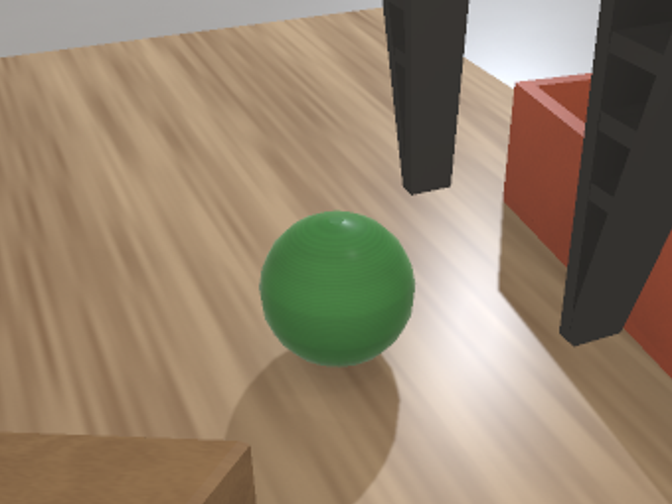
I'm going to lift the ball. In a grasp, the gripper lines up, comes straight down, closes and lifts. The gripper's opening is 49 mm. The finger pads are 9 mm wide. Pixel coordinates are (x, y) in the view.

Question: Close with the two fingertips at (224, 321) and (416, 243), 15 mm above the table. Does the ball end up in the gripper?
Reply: Yes.
